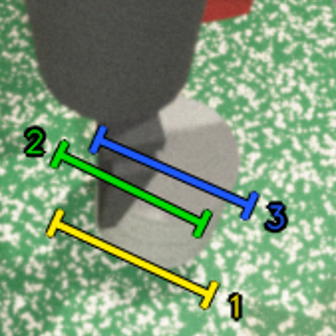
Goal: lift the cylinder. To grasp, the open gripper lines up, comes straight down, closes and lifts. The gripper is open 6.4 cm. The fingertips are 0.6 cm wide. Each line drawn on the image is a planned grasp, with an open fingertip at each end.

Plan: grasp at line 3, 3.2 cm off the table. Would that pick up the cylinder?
Yes.
